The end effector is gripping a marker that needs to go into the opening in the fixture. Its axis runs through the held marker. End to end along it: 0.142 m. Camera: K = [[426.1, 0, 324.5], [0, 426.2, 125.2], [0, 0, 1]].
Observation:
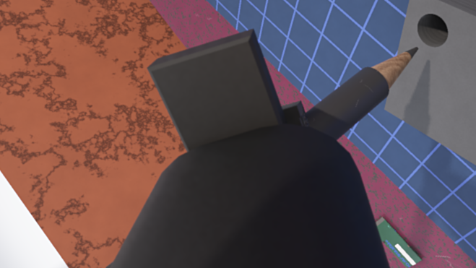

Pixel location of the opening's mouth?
(432, 30)

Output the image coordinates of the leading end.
(416, 48)

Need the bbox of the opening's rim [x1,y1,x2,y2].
[417, 13, 448, 47]

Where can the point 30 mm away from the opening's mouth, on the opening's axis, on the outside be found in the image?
(393, 56)

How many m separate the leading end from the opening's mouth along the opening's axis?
0.0134 m

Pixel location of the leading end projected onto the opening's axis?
(415, 41)

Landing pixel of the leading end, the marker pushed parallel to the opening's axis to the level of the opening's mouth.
(433, 37)

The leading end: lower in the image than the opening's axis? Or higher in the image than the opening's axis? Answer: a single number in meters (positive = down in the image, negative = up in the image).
0.0027

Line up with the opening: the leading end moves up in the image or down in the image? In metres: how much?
0.0027 m up

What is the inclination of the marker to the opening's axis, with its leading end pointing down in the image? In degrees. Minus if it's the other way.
-4

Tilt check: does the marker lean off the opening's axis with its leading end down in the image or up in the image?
up

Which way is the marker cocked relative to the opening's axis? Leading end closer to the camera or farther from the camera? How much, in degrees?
5 degrees closer

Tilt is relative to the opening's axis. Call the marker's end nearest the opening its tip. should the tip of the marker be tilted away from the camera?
yes

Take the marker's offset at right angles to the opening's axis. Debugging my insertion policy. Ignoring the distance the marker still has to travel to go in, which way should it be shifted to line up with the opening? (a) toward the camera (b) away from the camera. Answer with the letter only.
a
